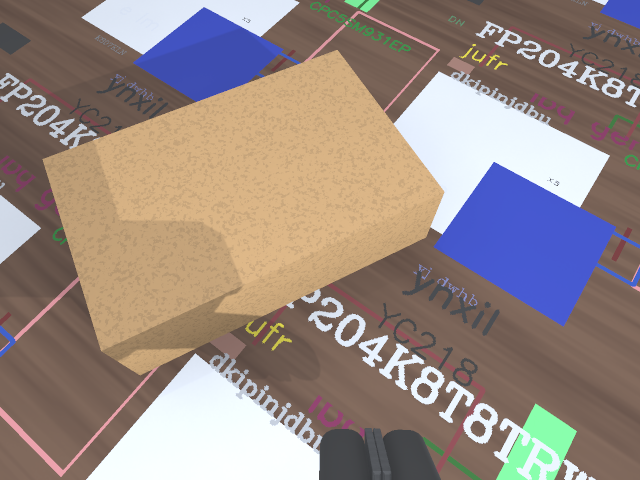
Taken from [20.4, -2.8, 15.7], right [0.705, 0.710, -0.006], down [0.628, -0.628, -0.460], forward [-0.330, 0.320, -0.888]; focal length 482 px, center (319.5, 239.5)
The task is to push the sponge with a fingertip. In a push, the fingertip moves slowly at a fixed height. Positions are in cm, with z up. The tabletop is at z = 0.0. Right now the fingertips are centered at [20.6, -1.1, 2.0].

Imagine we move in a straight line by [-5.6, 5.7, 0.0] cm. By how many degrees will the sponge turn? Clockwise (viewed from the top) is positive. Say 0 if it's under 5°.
-22
